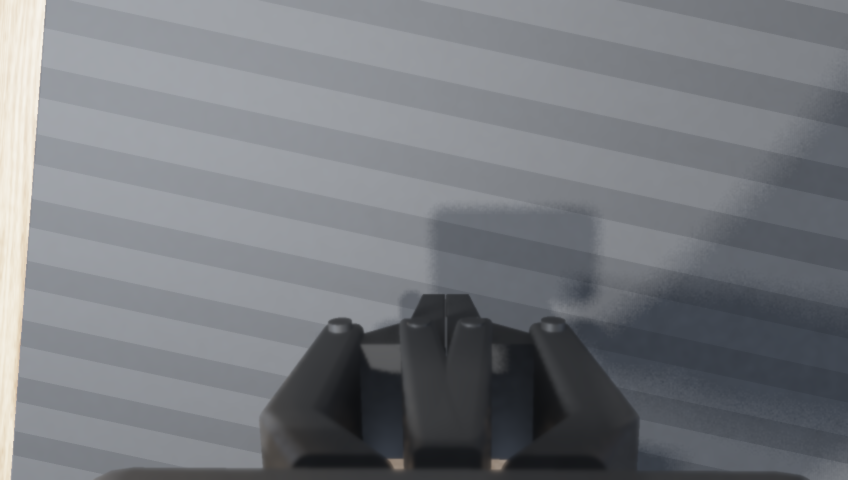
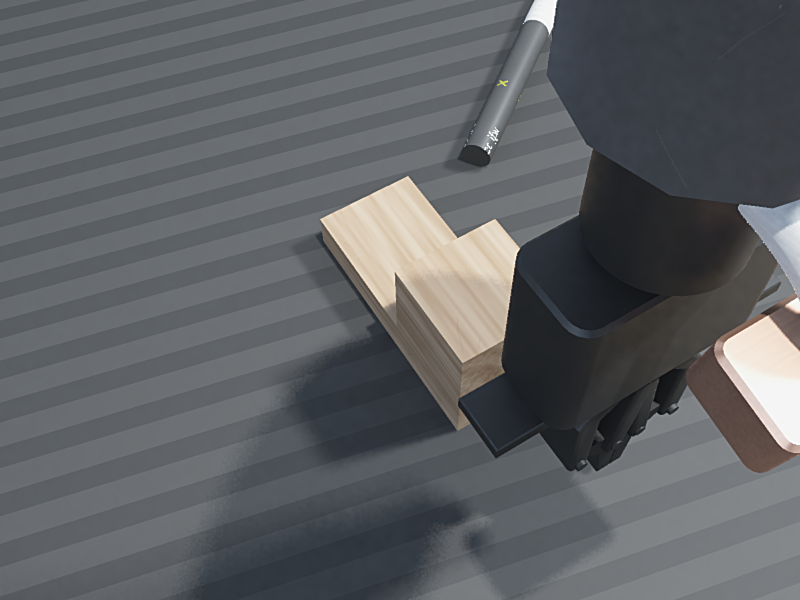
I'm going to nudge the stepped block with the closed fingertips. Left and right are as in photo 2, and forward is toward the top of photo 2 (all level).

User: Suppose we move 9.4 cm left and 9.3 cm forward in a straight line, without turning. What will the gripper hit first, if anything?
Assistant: The stepped block
